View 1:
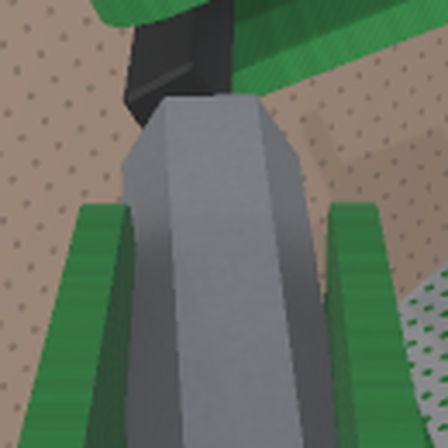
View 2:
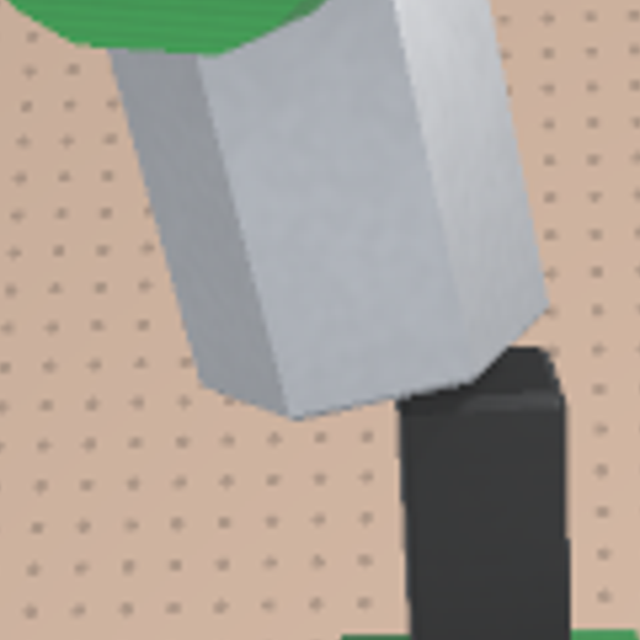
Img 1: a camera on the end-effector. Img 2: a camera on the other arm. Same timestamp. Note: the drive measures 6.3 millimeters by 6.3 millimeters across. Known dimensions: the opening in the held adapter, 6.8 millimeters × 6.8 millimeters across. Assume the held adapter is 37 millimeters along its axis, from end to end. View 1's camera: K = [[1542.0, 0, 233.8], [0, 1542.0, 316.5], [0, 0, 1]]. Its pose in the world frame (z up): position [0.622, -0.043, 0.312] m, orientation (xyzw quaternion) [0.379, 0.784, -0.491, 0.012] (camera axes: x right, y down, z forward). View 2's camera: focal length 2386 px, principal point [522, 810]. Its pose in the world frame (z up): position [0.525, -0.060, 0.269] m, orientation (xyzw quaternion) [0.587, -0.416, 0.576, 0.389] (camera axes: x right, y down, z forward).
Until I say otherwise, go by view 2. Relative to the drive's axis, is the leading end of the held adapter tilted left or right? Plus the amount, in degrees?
10 deg right
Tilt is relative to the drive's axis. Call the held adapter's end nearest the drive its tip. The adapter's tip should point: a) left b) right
a
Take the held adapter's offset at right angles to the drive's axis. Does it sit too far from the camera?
No.
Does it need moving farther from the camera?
Yes.
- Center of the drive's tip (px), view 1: [177, 114]
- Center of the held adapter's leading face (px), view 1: [210, 158]
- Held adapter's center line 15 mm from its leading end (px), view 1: [222, 285]
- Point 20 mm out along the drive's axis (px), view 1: [165, 250]
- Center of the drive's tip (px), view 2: [477, 371]
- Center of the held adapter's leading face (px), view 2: [376, 353]
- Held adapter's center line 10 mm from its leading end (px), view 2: [314, 93]
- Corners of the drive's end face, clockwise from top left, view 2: [404, 353], [539, 345], [554, 391], [412, 399]
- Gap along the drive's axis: 1.2 mm
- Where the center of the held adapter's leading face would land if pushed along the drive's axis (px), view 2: [378, 383]
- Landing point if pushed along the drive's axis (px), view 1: [210, 150]
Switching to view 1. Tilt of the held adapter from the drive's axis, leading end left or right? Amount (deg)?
5 deg left
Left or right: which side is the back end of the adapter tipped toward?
Right
